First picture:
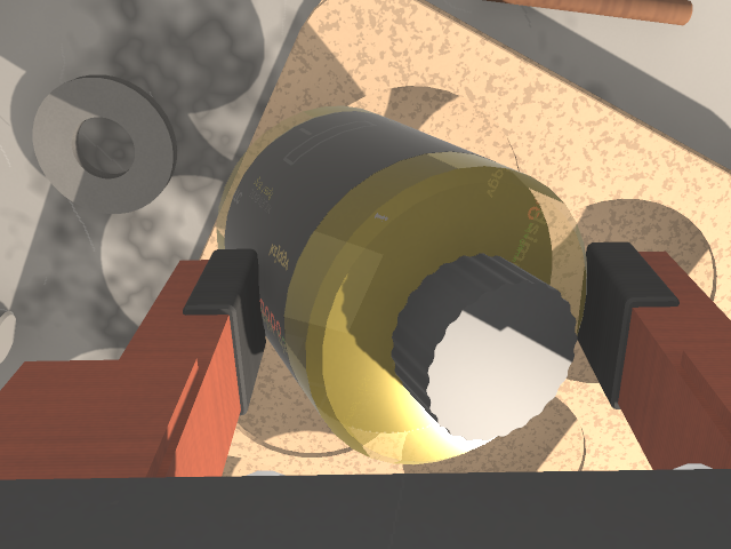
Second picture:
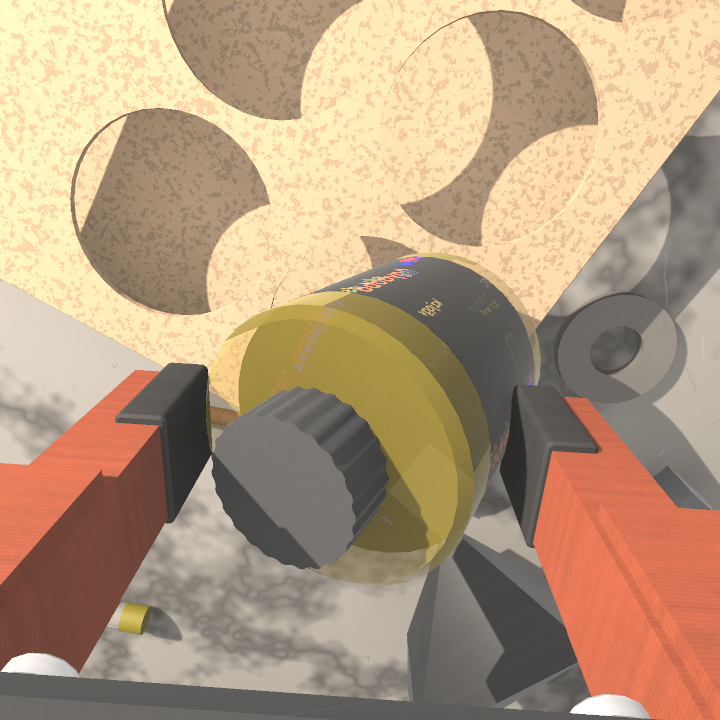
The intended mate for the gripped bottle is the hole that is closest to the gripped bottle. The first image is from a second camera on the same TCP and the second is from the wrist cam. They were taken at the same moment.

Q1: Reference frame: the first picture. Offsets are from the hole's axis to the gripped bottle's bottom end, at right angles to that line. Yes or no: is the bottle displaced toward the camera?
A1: No
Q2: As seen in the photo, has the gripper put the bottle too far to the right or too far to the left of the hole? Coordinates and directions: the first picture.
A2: It has put it too far to the left.
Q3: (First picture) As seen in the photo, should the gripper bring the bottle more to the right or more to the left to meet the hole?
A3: It should bring it more to the right.
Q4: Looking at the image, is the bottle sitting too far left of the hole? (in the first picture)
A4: Yes
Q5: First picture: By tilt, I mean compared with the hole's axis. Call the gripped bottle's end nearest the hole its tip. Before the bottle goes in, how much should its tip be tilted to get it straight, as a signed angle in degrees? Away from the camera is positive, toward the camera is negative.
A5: -2°
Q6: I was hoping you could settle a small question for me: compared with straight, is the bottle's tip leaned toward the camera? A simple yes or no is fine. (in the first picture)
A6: No
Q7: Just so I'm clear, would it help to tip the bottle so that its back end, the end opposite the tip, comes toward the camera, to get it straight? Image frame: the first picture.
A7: No
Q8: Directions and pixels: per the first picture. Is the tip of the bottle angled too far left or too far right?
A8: Too far left
